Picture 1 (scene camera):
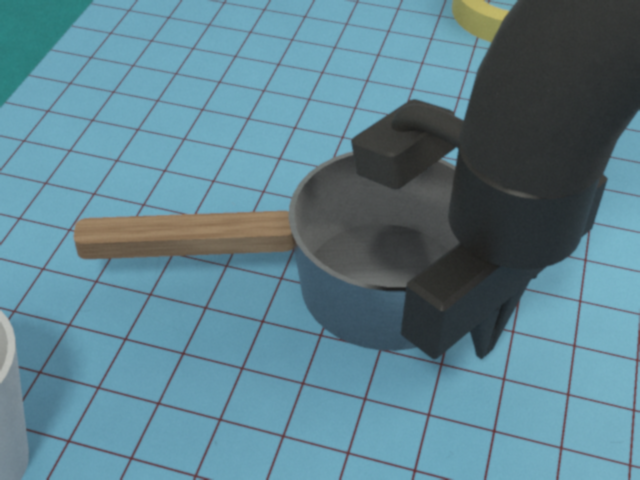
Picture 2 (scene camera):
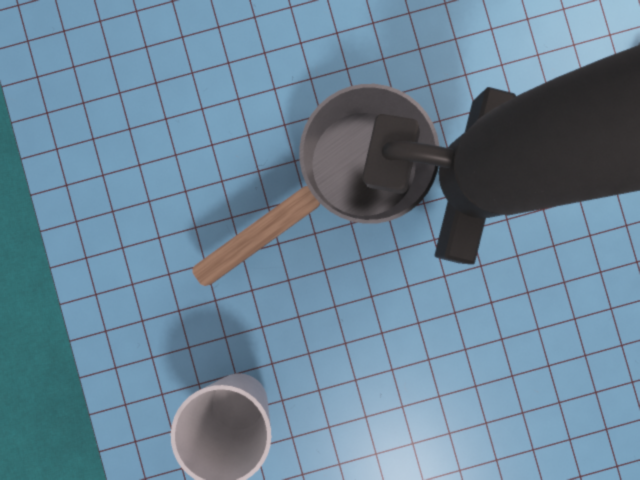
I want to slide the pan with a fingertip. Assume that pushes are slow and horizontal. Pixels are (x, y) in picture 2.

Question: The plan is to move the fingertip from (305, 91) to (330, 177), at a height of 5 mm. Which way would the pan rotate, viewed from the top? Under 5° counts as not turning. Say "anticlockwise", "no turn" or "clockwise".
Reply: anticlockwise
